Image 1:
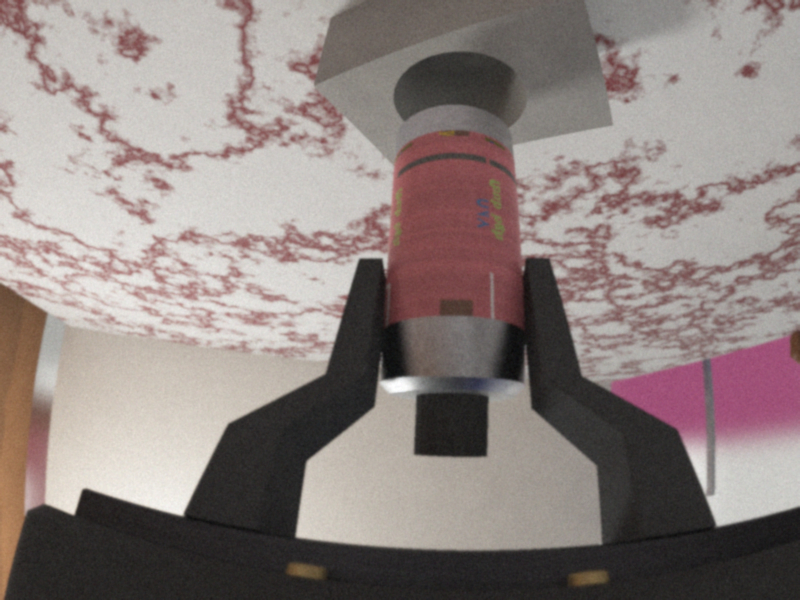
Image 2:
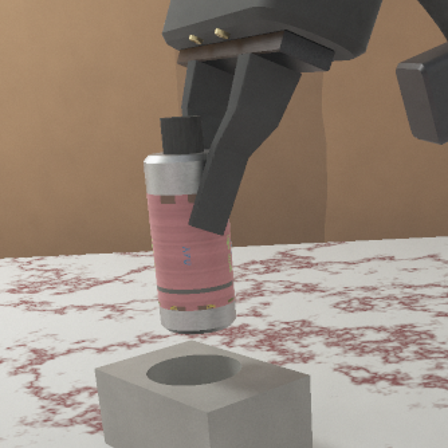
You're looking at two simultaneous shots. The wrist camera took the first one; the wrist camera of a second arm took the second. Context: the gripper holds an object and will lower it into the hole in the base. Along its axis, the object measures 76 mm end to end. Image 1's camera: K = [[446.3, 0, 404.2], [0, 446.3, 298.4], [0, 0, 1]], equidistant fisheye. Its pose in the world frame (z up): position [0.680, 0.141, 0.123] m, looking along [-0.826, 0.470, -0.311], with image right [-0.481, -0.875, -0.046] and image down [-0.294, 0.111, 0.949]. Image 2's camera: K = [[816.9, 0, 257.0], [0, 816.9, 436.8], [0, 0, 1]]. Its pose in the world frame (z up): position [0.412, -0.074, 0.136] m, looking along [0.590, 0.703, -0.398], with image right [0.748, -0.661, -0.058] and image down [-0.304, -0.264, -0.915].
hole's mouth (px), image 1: x=460, y=101
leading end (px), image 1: x=454, y=137
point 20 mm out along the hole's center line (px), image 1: x=461, y=156
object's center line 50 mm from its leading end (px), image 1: x=453, y=330
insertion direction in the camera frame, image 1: [0.05, -0.95, 0.31]
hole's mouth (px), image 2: x=194, y=369
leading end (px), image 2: x=199, y=325
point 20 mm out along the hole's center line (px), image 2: x=189, y=320
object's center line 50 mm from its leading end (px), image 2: x=187, y=192
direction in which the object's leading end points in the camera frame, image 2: [0.06, 0.92, 0.40]
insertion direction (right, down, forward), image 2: [0.06, 0.92, 0.40]
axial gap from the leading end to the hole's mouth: 17.0 mm
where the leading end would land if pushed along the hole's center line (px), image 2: x=202, y=366
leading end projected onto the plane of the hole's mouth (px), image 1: x=453, y=91
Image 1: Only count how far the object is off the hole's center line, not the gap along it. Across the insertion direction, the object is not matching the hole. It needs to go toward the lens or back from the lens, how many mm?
Back from the lens, 4.0 mm.
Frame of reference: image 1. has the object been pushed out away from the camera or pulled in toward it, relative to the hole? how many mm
pulled in toward the camera, 4.0 mm
